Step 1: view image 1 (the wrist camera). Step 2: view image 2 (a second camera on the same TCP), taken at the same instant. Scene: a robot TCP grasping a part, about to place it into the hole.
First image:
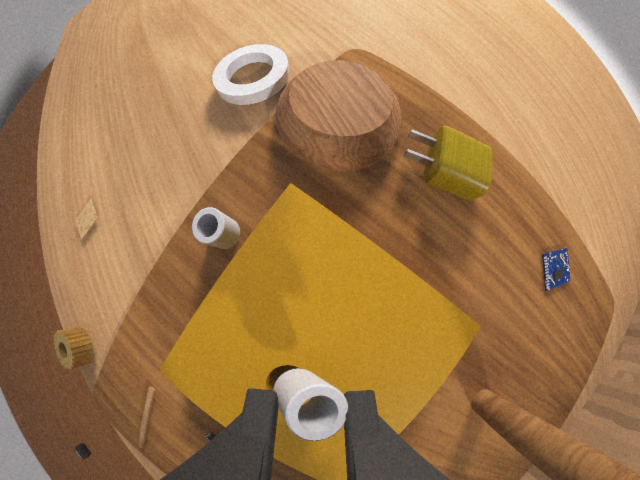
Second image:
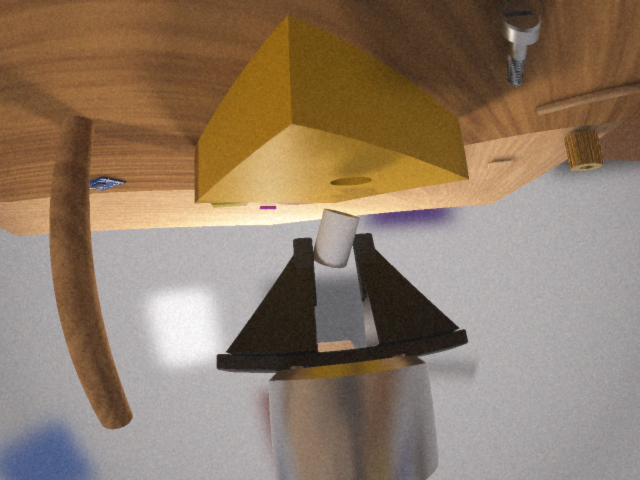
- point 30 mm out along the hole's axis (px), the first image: (276, 429)
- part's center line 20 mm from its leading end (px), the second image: (330, 256)
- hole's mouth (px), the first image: (289, 386)
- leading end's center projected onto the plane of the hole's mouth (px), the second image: (339, 184)
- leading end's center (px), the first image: (297, 391)

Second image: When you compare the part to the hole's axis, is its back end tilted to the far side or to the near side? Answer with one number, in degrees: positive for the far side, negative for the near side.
8.5

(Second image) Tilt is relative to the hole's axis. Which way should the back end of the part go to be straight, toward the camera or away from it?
Toward the camera, by 8.5°.

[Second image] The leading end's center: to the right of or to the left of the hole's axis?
left

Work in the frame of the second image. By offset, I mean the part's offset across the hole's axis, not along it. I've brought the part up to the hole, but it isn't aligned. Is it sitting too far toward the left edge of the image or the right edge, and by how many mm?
The left edge, 5.1 mm
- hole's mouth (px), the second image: (351, 181)
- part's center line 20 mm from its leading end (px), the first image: (315, 411)

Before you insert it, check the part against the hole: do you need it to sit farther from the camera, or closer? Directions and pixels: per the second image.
Closer

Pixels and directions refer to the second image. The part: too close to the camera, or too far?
Too far
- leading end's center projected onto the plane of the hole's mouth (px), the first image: (300, 376)
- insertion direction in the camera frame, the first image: [0.00, 0.13, 0.99]

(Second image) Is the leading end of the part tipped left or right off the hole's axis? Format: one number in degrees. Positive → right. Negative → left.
19.1

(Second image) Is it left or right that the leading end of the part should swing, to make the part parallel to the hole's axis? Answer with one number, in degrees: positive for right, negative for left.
-19.1
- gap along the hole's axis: 12.9 mm
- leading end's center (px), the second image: (341, 213)
